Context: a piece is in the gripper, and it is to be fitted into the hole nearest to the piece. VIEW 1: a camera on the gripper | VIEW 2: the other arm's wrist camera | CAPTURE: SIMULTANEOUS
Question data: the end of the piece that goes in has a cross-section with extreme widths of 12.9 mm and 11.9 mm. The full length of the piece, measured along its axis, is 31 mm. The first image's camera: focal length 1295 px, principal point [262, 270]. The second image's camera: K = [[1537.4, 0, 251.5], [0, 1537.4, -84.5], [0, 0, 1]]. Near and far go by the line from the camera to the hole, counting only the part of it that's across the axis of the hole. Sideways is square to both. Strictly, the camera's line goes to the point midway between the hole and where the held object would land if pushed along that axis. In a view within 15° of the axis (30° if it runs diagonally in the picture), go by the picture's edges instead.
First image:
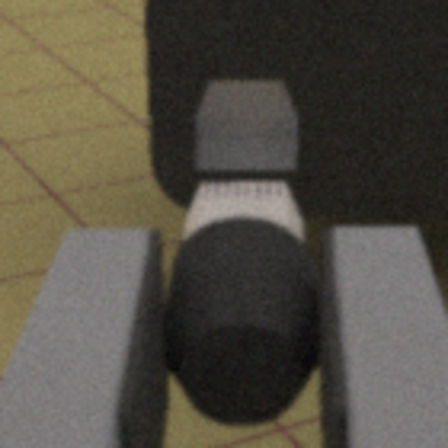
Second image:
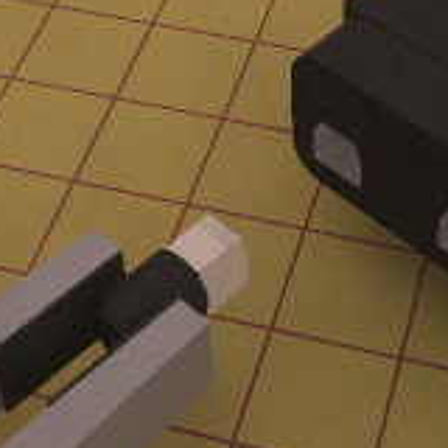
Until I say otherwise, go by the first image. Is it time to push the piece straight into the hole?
Yes. It's lined up and straight, so slide it straight in.
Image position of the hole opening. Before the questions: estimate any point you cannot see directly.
[246, 126]
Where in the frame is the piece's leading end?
[243, 231]
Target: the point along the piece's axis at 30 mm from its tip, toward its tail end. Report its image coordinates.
[241, 370]
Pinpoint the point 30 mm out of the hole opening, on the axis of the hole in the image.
[242, 217]
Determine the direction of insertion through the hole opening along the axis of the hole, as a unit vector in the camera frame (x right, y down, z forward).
[0.01, -0.45, 0.89]
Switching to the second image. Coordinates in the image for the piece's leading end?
[225, 244]
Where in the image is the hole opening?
[336, 152]
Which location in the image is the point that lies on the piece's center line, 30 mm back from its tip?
[116, 336]
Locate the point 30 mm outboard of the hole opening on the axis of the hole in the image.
[238, 233]
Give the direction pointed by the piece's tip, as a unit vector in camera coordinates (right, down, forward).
[0.69, -0.47, 0.55]
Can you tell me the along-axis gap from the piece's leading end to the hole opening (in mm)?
34 mm
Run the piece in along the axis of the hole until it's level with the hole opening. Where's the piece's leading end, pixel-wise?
[337, 153]
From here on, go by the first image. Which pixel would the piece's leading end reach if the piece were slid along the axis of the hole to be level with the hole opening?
[248, 126]
